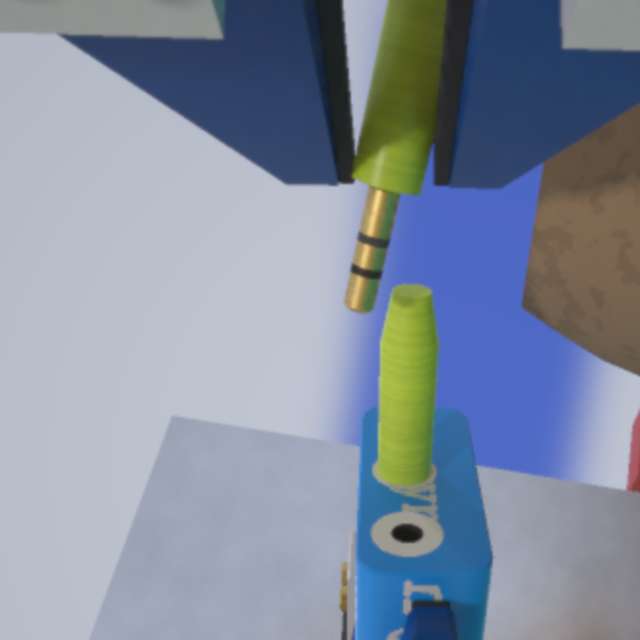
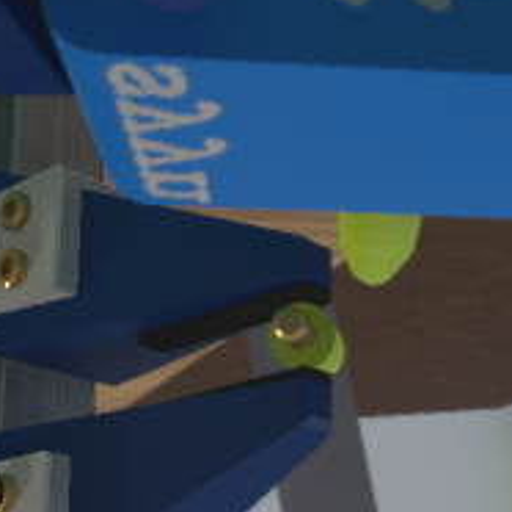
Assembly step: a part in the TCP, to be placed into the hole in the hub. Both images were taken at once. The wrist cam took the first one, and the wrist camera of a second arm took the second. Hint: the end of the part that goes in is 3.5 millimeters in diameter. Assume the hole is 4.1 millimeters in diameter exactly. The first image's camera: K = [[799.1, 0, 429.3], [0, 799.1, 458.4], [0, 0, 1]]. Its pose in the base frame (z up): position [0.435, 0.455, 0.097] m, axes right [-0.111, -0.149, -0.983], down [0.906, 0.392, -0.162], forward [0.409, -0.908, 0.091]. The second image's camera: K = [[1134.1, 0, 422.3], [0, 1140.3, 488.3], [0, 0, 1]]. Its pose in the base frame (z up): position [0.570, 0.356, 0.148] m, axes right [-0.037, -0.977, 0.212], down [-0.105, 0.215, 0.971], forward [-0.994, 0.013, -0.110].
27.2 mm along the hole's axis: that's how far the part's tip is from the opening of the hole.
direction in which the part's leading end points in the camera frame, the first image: [-0.25, 0.86, 0.43]
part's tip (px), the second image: x=289, y=322
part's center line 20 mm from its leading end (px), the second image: x=306, y=340
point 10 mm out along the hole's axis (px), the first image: x=410, y=466
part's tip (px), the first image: x=357, y=309
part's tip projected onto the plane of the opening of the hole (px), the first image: x=356, y=504
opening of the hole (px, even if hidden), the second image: x=207, y=131
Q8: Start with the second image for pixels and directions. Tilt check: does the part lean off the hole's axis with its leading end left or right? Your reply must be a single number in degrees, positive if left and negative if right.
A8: 6
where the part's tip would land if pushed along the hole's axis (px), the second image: x=282, y=212
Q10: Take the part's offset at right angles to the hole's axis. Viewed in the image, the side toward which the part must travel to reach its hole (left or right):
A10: Left
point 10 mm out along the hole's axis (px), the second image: x=217, y=186
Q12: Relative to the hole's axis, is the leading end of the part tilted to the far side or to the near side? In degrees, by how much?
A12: 11 deg to the near side
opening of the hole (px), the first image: x=407, y=533
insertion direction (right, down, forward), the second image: [0.10, -0.17, -0.98]
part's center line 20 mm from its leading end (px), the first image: x=399, y=125
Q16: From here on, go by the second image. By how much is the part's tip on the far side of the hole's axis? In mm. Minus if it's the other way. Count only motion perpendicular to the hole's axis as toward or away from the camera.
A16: -7.3
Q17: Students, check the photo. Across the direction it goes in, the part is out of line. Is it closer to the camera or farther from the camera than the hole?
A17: Closer
